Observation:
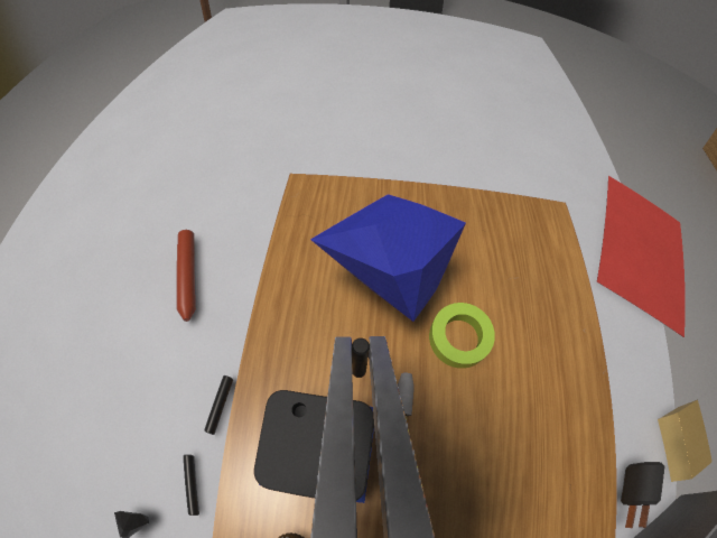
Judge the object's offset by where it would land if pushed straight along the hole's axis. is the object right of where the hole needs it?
yes
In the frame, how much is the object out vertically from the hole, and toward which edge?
17 mm, toward the top edge
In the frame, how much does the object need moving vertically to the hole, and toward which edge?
17 mm, toward the bottom edge
